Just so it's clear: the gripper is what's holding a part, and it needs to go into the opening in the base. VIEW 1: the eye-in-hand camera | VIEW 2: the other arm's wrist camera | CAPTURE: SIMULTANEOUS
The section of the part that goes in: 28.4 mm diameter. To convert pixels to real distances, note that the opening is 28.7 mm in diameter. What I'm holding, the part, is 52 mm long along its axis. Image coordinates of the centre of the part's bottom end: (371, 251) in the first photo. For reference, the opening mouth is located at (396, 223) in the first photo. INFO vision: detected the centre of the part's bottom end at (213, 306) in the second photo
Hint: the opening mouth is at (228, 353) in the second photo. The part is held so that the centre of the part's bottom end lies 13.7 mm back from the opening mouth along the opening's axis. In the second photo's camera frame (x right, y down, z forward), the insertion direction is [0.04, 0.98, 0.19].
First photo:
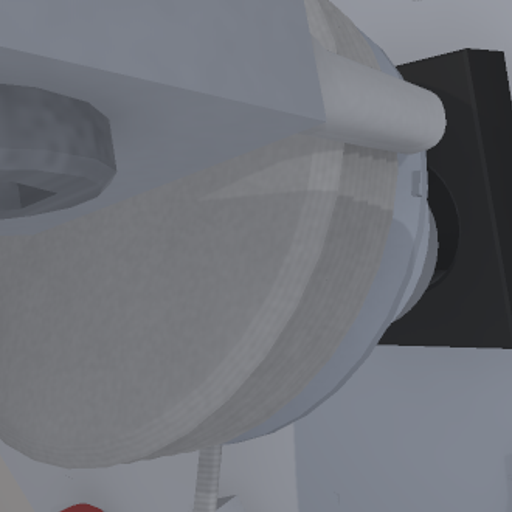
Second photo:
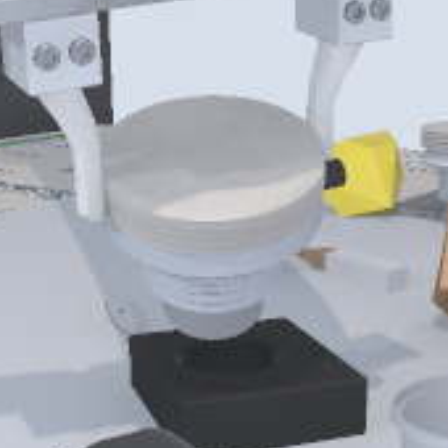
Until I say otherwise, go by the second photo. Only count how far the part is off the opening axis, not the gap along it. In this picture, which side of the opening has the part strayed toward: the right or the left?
It has strayed toward the left.

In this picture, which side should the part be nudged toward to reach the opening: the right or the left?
It should be nudged toward the right.

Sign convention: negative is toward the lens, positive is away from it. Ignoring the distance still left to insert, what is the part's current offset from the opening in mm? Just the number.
1.2

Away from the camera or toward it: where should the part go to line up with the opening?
Toward it

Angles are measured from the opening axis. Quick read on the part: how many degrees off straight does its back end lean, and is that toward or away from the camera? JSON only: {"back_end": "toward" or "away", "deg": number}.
{"back_end": "toward", "deg": 25}

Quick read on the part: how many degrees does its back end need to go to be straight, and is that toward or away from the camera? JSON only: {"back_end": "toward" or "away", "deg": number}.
{"back_end": "away", "deg": 25}
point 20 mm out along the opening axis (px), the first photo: (330, 248)
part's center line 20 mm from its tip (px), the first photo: (301, 231)
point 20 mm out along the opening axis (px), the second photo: (228, 285)
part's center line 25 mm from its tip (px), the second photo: (212, 235)
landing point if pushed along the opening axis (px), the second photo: (213, 352)
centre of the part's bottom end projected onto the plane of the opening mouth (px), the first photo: (413, 234)

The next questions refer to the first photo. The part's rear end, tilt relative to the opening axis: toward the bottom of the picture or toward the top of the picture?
up

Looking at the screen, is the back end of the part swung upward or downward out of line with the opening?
upward

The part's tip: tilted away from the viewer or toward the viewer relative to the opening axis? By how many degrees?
14° away

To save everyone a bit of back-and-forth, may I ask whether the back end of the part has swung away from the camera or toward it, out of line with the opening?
Toward
